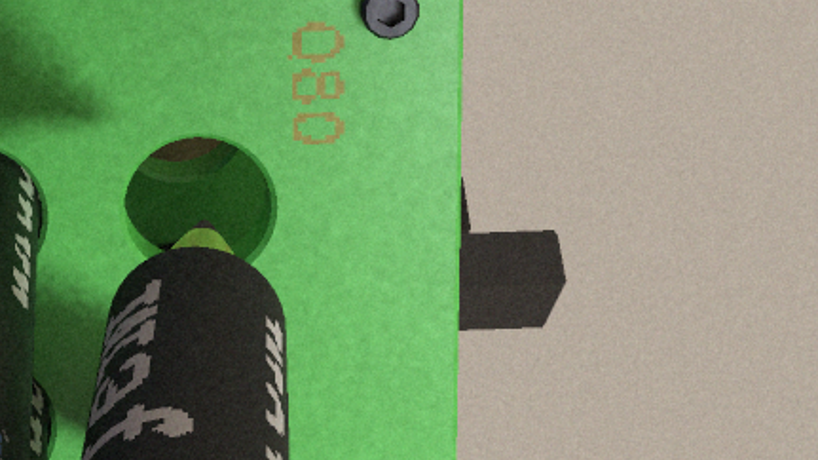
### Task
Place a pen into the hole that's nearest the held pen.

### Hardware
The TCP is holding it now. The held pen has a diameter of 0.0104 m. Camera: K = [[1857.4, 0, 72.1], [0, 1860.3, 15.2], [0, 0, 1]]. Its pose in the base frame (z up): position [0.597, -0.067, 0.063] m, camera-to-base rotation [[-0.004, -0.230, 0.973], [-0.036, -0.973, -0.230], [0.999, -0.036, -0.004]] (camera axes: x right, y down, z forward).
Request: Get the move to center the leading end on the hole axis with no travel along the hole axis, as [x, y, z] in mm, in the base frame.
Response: [0.0, -3.8, 0.5]

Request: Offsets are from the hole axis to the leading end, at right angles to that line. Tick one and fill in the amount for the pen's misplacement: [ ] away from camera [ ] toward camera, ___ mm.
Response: Toward camera, 3.8 mm

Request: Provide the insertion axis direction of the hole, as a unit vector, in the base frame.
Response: [1.00, 0.01, 0.00]

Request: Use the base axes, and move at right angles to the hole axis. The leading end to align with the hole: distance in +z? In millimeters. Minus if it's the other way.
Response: 0.5

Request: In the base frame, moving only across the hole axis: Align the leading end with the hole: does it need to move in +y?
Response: No

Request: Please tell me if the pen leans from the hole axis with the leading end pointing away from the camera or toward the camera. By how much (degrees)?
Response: Toward, 0.3°

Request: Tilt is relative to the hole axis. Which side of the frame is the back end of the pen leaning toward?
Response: Left

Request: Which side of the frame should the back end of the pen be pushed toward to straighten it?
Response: Right

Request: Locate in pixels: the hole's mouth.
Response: (198, 209)

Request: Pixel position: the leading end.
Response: (204, 227)

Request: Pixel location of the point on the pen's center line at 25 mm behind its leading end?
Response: (190, 402)

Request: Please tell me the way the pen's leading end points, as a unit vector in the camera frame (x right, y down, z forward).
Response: [0.10, -0.26, 0.96]

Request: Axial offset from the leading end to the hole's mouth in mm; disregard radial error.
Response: 13.8 mm

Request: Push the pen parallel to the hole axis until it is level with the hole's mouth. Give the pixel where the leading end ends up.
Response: (190, 161)

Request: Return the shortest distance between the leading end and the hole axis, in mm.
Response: 3.8 mm
